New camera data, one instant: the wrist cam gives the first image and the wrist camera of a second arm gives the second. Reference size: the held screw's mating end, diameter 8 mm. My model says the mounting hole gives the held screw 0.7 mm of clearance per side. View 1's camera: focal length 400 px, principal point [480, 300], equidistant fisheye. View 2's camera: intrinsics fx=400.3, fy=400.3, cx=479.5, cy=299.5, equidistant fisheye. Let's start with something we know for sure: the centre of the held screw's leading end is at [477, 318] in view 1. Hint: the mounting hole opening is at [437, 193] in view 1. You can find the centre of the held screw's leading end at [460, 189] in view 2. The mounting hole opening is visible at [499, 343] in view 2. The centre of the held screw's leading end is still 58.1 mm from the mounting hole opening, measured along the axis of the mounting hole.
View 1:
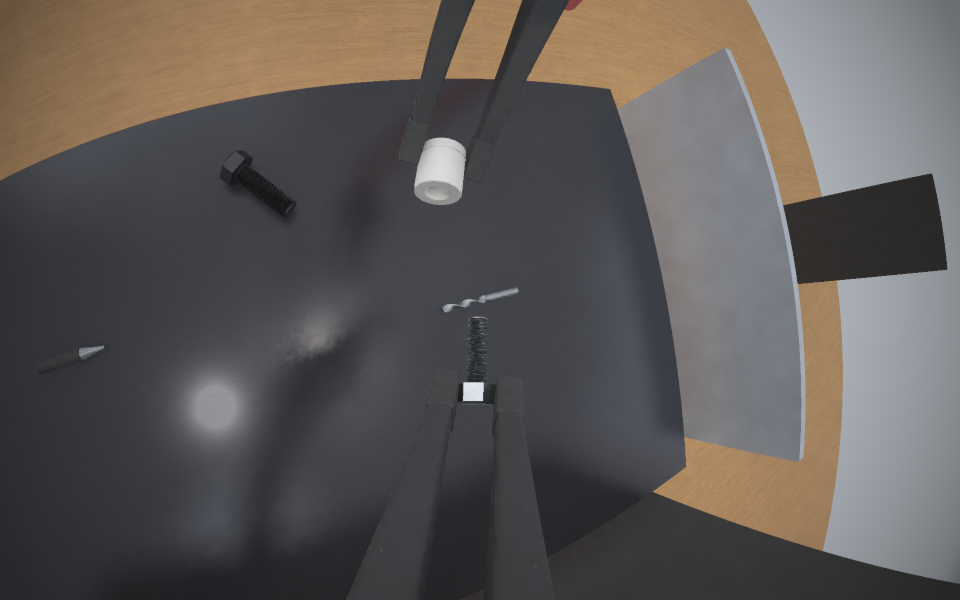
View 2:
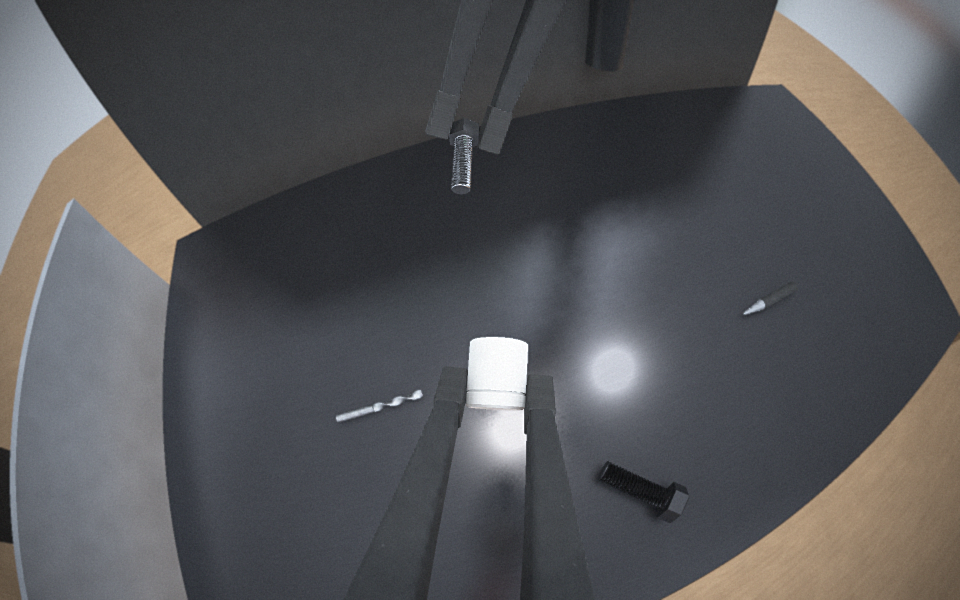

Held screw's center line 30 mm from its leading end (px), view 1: [476, 397]
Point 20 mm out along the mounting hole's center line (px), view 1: [432, 233]
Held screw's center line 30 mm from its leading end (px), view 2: [464, 131]
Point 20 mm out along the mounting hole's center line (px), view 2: [501, 293]
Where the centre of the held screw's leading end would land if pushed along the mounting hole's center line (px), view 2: [446, 331]
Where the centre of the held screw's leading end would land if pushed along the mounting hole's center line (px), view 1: [487, 188]

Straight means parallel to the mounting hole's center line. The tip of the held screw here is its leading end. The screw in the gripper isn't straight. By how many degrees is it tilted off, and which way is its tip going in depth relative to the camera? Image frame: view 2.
3.3°, tip away from the camera

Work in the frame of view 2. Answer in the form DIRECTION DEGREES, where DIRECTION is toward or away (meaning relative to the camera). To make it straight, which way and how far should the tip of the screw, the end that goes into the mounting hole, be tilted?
toward 3.3

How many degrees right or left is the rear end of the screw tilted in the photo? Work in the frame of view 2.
1.9° left.

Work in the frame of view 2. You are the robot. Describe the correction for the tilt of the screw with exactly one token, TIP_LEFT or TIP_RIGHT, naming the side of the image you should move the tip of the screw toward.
TIP_LEFT

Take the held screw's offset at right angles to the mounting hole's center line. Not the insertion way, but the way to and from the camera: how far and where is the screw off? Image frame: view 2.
13.0 mm too close to the camera

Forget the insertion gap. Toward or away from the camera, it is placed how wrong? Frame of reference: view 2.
Too much toward the camera

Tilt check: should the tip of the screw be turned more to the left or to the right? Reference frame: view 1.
right

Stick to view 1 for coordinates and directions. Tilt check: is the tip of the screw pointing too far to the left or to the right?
left
